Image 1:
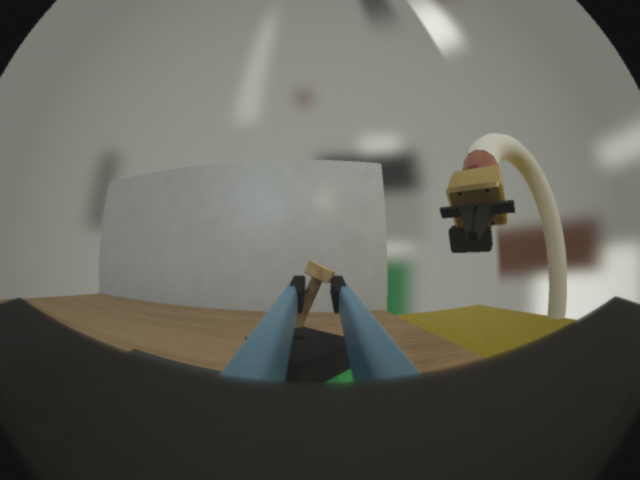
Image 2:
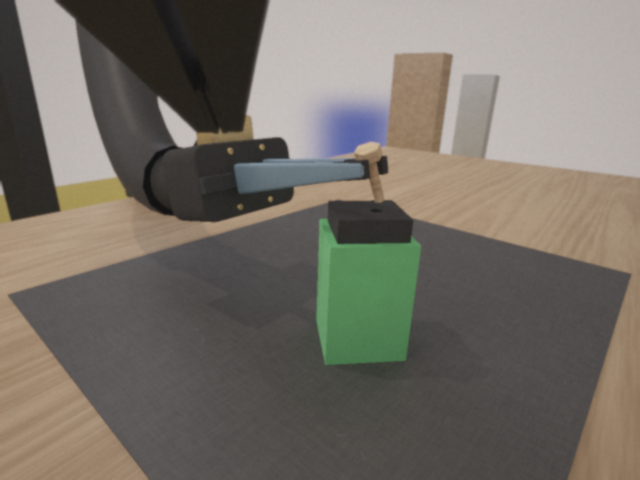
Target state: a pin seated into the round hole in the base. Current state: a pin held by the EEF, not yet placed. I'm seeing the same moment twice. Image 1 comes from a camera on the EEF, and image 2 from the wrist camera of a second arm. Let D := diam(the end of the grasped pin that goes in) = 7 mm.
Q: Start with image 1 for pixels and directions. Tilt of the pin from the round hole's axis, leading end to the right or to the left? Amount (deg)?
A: left, 23°

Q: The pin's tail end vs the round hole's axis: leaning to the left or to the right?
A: right

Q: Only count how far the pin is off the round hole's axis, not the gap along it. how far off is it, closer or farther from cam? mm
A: farther, 1.4 mm

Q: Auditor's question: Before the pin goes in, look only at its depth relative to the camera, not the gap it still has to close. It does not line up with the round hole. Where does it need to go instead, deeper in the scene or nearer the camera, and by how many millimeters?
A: Nearer the camera, 1.4 mm

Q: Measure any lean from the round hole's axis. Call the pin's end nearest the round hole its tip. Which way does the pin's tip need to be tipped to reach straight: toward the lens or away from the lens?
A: Toward the lens, by 7°.

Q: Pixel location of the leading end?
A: [296, 324]

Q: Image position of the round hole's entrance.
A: [298, 337]

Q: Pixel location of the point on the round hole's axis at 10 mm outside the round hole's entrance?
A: [298, 321]

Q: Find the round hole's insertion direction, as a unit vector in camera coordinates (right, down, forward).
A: [0.00, 1.00, -0.09]

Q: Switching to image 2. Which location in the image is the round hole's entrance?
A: [376, 210]

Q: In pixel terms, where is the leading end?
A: [379, 199]

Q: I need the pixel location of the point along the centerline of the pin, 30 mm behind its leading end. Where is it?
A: [370, 161]

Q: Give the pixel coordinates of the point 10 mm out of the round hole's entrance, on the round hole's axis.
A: [377, 196]

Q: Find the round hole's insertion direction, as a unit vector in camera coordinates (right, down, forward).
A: [-0.03, 0.93, 0.36]

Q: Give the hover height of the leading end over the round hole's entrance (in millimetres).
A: 7.7 mm

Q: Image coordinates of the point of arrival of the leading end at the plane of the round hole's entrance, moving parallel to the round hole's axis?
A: [378, 210]

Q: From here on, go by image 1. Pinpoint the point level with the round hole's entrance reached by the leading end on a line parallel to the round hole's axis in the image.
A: [297, 336]
